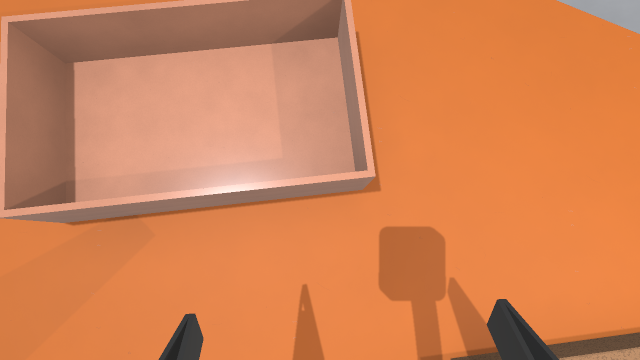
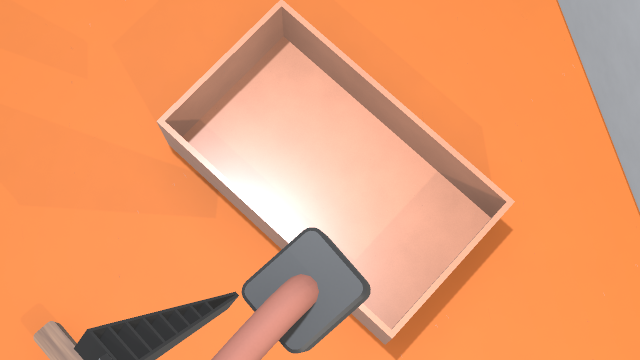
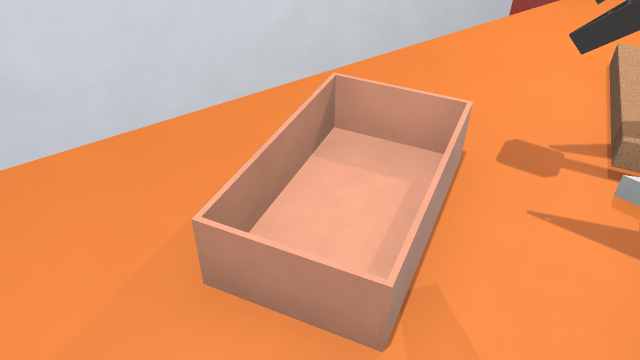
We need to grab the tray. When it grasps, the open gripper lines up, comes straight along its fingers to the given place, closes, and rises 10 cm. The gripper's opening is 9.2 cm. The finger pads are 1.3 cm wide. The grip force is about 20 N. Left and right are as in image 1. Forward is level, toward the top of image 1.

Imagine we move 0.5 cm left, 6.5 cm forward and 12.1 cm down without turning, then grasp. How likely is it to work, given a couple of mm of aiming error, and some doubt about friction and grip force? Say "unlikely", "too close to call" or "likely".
unlikely
